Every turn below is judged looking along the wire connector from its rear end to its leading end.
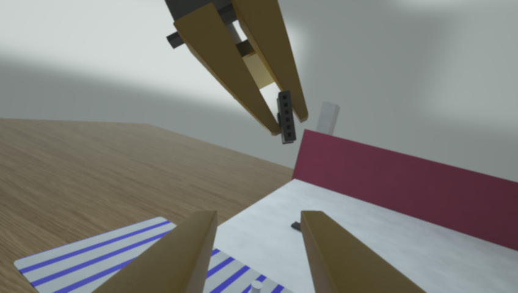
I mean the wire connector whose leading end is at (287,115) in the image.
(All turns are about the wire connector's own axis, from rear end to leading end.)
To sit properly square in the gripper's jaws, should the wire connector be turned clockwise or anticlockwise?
clockwise

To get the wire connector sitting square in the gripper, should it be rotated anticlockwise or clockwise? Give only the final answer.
clockwise
